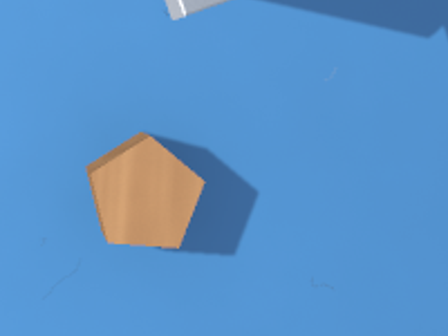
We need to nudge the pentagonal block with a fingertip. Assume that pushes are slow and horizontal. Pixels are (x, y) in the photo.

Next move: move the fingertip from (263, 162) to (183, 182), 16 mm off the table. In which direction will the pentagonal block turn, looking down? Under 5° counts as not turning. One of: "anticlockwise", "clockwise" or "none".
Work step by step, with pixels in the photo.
In the photo, it goes mostly left.
The center of mass is at (141, 191).
The push's line passes through the center of mass.
Pushing left, through the center of mass, slides it with almost no turn.
Answer: none
